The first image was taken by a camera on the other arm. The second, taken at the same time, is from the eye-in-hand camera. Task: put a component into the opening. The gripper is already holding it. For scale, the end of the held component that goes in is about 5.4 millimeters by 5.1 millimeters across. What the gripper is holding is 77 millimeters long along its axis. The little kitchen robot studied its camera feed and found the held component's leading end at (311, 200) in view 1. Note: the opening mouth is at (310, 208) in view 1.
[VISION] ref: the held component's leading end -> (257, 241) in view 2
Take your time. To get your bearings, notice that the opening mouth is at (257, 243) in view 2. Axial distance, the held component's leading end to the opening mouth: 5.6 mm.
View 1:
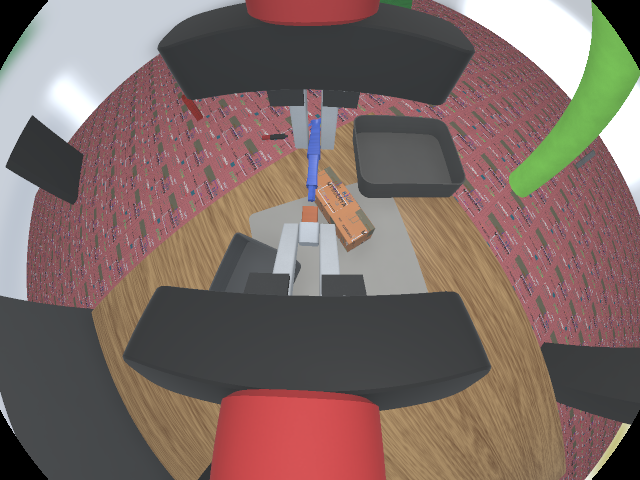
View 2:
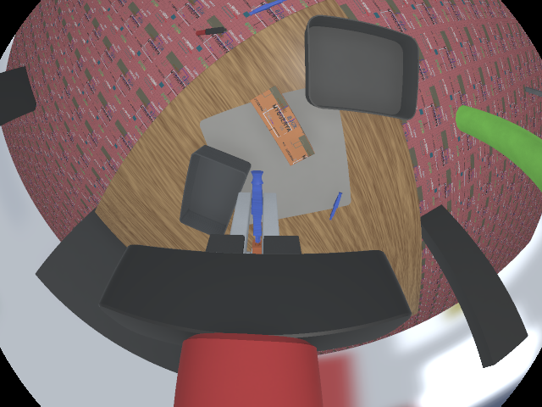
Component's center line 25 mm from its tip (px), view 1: (312, 170)
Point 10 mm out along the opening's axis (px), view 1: (311, 196)
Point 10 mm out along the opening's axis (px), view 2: (257, 237)
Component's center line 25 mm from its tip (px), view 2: (257, 222)
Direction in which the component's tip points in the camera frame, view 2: [-0.04, 0.81, 0.58]
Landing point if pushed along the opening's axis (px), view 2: (257, 245)
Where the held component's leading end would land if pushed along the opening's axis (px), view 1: (310, 207)

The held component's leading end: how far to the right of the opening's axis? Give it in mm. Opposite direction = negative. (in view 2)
0.0

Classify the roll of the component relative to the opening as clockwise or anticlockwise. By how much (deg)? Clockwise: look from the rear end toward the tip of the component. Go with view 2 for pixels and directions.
Hard to tell from this view: somewhere between 48° clockwise and 13° anticlockwise. I'd look again from closer, or from another side.
